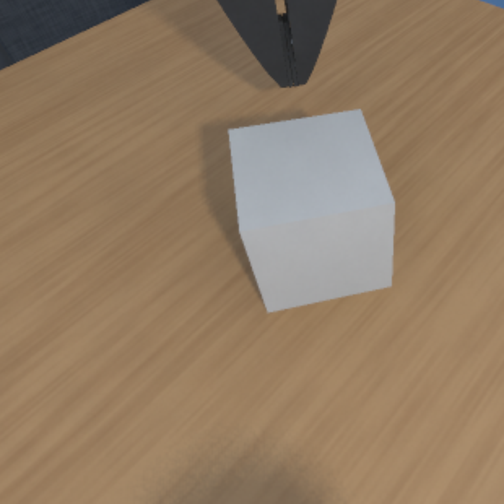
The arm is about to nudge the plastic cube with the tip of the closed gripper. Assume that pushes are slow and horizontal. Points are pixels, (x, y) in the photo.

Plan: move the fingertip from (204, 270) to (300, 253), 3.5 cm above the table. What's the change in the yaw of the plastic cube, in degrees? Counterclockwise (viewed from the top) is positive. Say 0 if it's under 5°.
35
